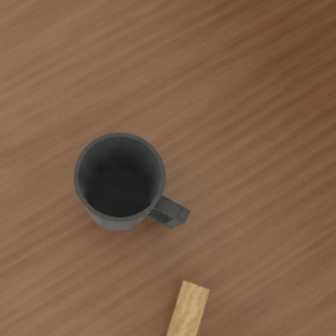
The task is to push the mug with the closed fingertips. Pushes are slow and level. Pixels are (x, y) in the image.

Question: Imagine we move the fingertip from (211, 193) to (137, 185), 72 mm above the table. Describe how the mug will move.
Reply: It slides along with almost no turn.
